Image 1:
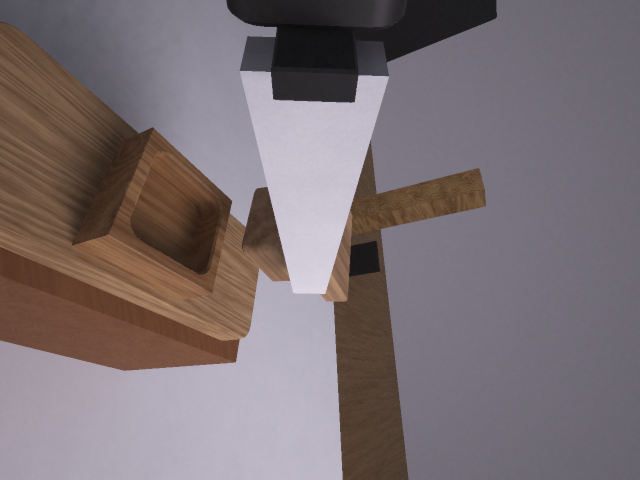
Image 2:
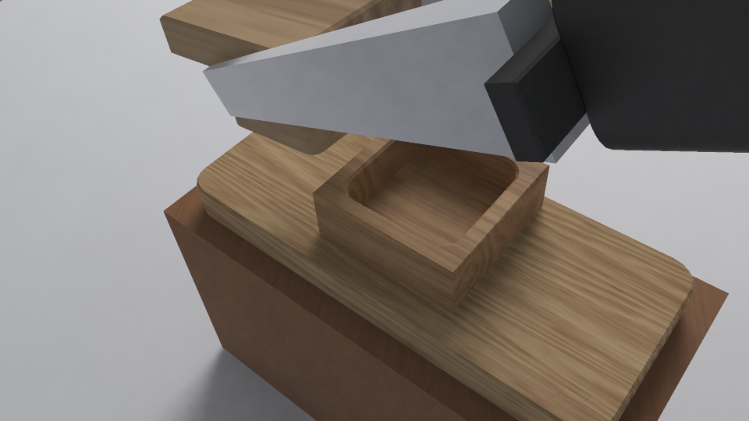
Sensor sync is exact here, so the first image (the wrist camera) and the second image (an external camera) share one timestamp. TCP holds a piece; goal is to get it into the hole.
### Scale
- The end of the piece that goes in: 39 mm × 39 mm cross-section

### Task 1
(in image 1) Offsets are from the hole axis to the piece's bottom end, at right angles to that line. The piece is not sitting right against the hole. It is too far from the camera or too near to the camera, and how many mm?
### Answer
Too far from the camera, by 37.1 mm.

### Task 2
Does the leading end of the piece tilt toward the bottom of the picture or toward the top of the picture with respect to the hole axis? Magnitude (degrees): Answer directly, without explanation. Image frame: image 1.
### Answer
7° up

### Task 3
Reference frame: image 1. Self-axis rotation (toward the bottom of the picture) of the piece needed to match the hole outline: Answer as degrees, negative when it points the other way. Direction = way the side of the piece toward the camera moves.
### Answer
0

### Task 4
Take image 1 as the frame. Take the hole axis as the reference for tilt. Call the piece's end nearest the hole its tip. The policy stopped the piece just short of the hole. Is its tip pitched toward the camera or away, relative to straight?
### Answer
Its tip is pitched toward the camera.

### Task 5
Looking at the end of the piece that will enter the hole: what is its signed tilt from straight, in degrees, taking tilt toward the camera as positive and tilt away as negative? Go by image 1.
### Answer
4°

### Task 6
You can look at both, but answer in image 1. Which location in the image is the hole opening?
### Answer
(184, 214)

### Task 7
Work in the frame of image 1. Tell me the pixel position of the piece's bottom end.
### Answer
(264, 236)

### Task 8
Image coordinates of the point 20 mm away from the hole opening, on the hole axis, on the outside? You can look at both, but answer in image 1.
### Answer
(219, 203)

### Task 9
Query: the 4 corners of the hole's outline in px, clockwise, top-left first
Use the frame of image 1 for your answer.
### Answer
(160, 146), (223, 203), (206, 277), (127, 229)

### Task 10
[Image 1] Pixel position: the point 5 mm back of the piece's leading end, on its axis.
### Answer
(272, 235)

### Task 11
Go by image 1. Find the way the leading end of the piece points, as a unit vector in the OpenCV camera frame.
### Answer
[-0.95, 0.08, 0.31]

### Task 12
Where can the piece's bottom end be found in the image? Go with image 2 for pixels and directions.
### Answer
(313, 112)

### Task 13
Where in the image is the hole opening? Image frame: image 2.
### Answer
(431, 178)

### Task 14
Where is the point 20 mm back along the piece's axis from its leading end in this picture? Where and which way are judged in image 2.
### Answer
(302, 58)

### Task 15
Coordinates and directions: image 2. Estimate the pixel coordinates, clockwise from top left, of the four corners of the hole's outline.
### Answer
(338, 189), (417, 118), (524, 167), (448, 251)

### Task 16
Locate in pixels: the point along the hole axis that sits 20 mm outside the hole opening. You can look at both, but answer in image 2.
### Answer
(431, 132)

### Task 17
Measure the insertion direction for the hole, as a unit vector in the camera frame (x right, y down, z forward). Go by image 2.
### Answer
[0.06, 0.67, 0.74]

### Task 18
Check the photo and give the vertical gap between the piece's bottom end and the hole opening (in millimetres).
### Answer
14.4

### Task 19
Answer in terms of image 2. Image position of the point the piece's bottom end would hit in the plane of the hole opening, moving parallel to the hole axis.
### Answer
(319, 144)

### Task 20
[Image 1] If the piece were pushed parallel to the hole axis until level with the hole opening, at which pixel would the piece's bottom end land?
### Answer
(242, 241)

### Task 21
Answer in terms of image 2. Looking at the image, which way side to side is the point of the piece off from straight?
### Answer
Right

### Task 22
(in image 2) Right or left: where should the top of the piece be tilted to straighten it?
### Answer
right
